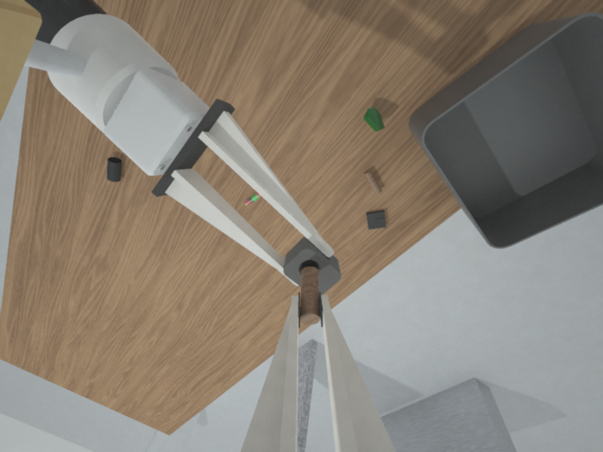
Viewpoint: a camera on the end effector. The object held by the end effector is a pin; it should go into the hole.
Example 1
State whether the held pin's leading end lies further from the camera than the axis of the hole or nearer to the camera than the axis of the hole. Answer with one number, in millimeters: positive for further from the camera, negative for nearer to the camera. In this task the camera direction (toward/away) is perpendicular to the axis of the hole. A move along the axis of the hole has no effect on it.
-0.4
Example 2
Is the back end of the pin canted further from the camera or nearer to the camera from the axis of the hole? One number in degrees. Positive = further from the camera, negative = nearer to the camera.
16
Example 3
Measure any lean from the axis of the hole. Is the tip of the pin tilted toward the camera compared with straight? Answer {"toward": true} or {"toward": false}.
{"toward": true}
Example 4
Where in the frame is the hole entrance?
(309, 269)
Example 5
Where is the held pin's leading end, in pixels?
(310, 272)
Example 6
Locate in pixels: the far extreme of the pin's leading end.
(310, 277)
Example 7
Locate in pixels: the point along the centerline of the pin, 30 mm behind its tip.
(309, 310)
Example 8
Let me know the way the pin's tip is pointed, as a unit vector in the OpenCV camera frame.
[0.02, -0.64, 0.77]
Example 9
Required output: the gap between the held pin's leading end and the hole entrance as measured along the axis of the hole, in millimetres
4.7 mm
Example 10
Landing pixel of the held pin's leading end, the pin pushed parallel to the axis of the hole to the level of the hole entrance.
(310, 268)
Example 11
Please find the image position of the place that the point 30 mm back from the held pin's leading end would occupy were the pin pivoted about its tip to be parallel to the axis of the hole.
(310, 300)
